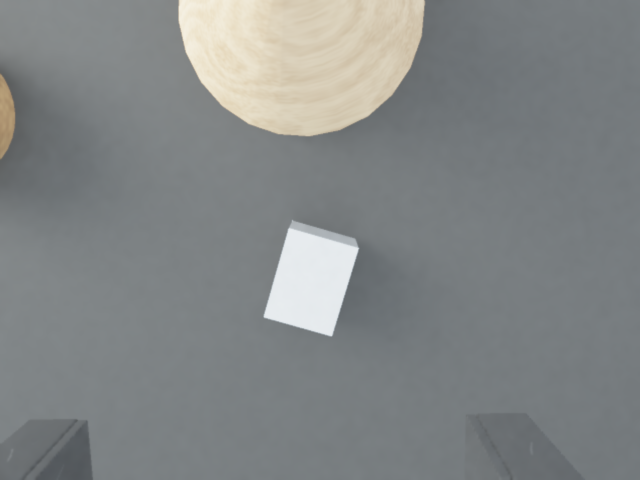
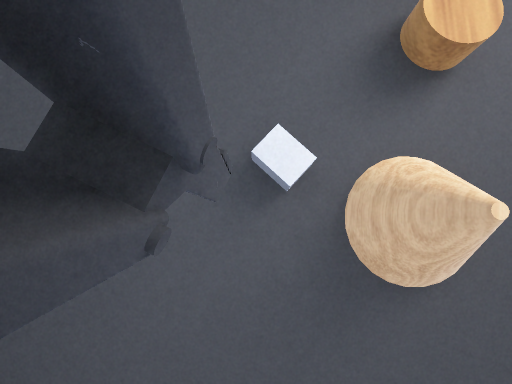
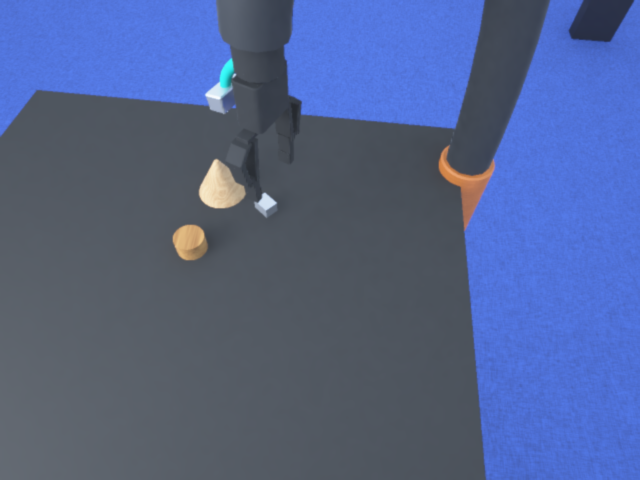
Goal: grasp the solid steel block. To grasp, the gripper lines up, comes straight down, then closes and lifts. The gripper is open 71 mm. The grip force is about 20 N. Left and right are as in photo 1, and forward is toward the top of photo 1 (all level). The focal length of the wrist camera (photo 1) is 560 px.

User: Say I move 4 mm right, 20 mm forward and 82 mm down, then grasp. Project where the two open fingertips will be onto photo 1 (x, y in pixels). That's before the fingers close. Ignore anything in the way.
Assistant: (201, 271) and (417, 267)

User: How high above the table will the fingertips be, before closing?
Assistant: 4 mm

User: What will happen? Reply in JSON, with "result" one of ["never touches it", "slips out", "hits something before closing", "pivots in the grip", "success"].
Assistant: {"result": "success"}
